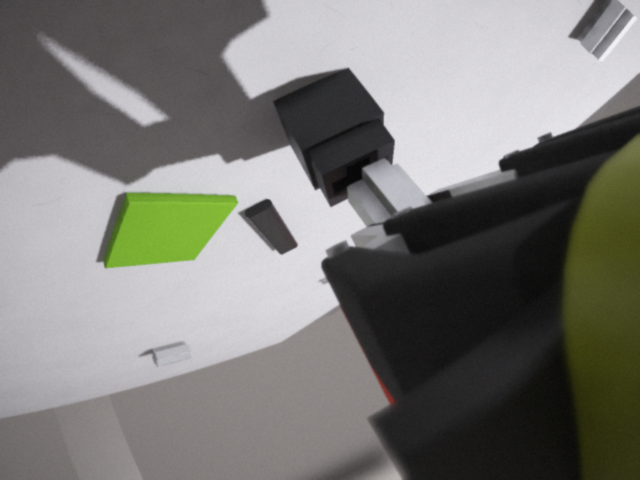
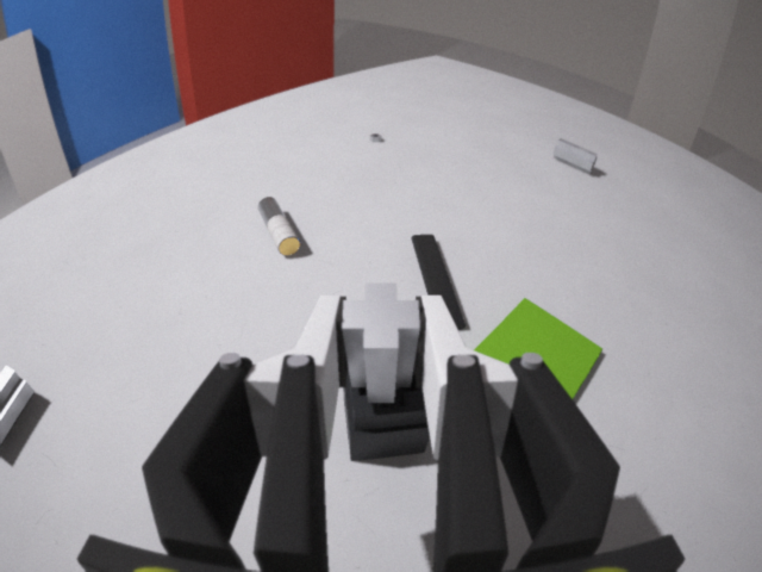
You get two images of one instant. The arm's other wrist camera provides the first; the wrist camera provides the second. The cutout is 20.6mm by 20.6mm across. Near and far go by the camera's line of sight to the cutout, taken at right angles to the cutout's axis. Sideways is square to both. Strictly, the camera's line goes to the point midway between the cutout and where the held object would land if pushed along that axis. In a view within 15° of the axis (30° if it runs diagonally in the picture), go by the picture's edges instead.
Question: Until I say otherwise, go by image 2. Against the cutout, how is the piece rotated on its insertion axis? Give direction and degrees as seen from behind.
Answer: Clockwise 8°
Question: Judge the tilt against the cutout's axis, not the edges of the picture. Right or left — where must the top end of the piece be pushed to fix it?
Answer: It must be pushed to the right.
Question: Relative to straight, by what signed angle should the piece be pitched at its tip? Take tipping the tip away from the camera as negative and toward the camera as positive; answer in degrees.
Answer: +10°
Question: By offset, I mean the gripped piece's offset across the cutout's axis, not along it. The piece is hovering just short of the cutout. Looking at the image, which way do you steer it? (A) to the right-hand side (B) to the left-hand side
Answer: A
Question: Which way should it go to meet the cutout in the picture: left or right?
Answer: Right
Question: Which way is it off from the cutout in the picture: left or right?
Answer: Left
